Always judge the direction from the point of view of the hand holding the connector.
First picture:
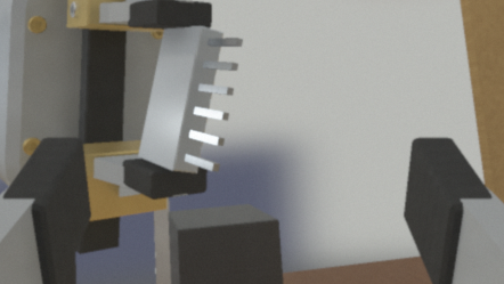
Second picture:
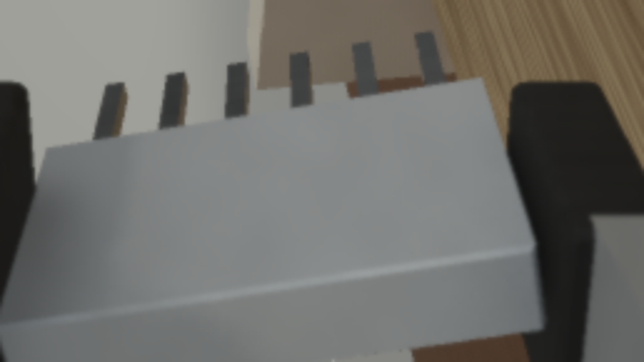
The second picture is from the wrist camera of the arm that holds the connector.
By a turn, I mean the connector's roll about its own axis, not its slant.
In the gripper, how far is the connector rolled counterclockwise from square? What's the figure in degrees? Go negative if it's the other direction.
10.6
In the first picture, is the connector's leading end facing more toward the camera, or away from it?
Toward
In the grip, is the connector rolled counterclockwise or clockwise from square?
Counterclockwise
